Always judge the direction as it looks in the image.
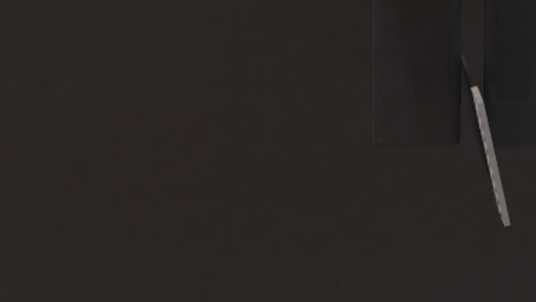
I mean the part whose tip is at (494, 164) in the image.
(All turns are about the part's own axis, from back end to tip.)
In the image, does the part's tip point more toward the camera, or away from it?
Toward
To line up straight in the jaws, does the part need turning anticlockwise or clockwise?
Clockwise
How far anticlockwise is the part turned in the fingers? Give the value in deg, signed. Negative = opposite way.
13
